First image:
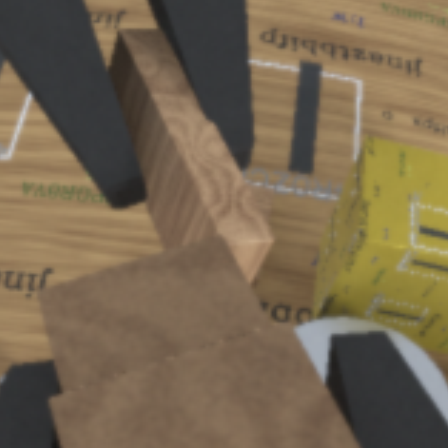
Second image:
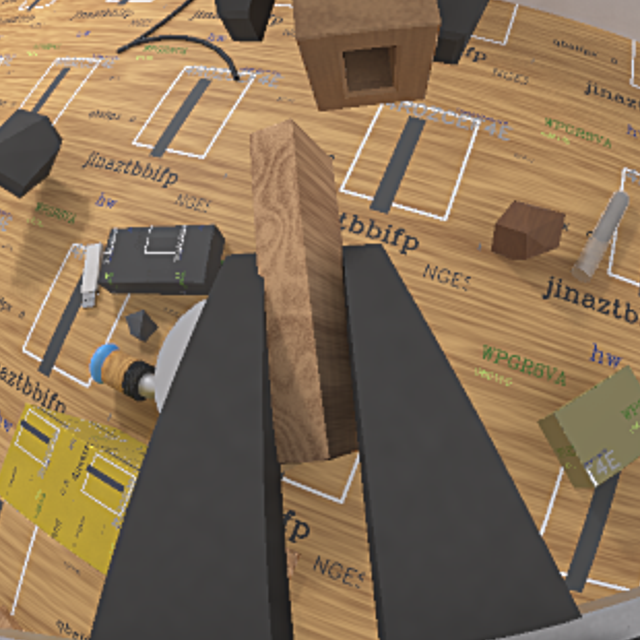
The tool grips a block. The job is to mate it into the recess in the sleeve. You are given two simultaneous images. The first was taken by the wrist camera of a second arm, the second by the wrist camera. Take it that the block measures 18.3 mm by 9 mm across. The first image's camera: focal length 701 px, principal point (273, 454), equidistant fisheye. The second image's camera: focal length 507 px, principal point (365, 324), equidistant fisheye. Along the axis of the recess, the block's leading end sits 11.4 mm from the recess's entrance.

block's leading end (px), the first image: (232, 279)
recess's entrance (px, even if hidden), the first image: (146, 344)
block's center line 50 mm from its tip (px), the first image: (141, 89)
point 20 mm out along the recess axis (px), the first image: (113, 256)
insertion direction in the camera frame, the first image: [0.38, 0.80, -0.47]
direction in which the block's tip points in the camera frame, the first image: [0.39, 0.88, -0.28]
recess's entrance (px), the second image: (370, 73)
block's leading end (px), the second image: (292, 145)
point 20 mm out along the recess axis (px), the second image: (384, 169)
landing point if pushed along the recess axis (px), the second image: (288, 94)
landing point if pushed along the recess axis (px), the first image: (258, 328)
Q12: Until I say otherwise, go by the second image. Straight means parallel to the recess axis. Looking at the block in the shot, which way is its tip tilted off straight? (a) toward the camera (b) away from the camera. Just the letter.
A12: b
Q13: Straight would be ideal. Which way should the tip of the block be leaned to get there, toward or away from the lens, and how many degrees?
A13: Toward the lens, 12°
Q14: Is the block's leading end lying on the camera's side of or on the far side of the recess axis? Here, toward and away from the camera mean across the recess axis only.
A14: far side
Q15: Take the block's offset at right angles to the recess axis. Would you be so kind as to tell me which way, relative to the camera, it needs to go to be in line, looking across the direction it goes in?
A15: Toward the camera
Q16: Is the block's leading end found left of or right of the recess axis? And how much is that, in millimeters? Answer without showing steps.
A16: left, 17 mm
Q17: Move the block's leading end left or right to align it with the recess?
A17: right
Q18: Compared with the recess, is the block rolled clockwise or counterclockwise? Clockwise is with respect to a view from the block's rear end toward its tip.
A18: counterclockwise
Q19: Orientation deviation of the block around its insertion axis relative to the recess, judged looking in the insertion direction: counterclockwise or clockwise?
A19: counterclockwise
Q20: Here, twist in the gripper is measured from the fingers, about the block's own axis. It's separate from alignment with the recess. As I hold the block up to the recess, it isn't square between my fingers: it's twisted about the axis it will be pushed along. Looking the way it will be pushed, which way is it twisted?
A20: Counterclockwise
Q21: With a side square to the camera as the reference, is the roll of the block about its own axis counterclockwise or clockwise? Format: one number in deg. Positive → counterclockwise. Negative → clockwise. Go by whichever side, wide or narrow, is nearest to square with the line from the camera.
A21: +25
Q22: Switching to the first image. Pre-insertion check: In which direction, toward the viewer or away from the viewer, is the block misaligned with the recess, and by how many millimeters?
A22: Away from the viewer, 8 mm
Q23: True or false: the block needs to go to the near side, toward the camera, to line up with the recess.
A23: True
